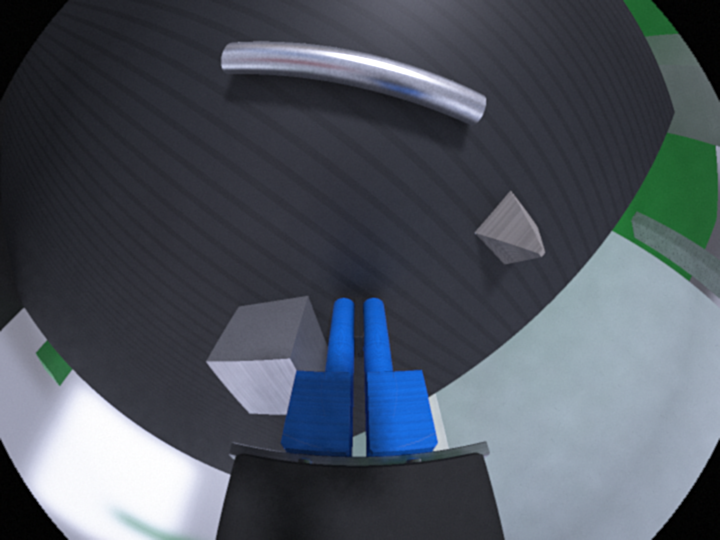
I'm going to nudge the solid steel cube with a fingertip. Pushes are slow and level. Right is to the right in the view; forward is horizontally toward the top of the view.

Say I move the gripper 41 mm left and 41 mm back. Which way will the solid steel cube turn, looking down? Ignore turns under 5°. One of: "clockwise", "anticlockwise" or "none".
clockwise

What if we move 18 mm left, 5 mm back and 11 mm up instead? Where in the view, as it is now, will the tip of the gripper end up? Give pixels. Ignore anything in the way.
(327, 324)
